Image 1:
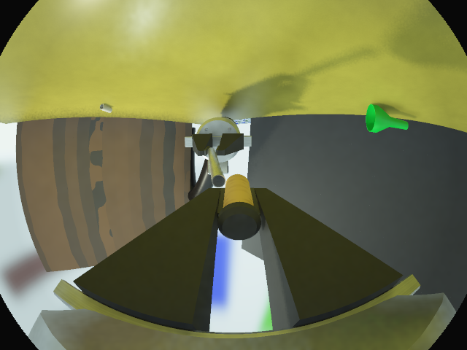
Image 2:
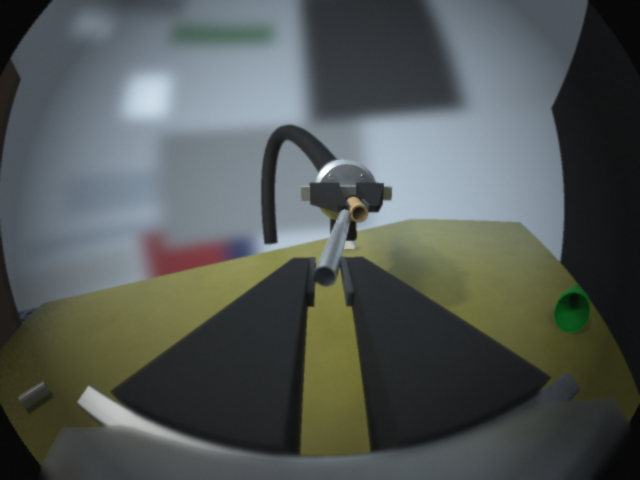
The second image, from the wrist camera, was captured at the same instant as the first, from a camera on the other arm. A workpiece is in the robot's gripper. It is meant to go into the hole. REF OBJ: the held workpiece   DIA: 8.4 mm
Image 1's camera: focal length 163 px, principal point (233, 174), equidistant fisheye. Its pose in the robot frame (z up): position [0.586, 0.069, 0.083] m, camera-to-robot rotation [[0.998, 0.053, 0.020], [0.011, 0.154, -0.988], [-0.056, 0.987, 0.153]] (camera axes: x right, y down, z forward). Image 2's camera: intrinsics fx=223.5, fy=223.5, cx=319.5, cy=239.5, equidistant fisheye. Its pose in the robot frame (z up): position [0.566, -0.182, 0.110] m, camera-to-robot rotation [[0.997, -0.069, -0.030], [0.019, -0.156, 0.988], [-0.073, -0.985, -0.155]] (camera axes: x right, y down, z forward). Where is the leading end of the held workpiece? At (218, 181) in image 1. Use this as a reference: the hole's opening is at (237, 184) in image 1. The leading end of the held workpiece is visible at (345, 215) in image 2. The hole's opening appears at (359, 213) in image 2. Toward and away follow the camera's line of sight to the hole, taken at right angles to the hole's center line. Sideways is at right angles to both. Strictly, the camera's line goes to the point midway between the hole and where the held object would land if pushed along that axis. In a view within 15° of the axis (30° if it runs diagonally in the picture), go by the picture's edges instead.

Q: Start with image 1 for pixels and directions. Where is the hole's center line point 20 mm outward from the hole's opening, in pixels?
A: (236, 172)
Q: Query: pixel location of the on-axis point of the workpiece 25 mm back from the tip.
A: (215, 168)
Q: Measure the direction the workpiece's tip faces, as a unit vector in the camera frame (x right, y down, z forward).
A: [0.18, 0.35, -0.92]
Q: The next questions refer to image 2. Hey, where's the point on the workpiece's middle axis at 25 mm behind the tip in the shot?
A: (341, 226)
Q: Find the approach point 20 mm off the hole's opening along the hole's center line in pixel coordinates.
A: (364, 221)
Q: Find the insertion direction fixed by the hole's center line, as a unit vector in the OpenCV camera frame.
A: [0.00, -0.36, 0.93]
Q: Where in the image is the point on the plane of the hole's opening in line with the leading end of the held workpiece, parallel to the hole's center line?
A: (344, 213)
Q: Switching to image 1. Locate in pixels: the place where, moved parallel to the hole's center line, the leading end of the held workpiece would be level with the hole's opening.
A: (217, 185)
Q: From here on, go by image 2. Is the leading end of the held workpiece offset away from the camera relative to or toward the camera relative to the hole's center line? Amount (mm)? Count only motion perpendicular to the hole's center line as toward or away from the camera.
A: 5.4 mm toward
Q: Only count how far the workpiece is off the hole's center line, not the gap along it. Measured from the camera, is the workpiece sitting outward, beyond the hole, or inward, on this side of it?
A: Inward
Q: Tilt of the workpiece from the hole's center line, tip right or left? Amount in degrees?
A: 9.2° right
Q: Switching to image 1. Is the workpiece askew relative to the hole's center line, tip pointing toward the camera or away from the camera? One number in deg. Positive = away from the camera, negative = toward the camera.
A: -0.9
